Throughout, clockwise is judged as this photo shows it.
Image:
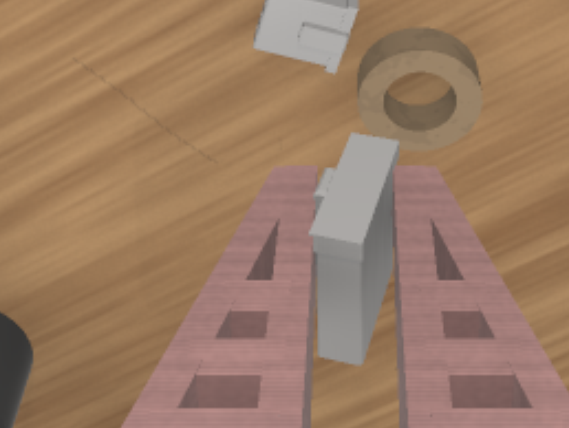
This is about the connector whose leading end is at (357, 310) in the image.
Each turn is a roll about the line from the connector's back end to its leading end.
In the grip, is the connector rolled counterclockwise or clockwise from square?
clockwise

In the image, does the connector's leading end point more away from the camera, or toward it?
away
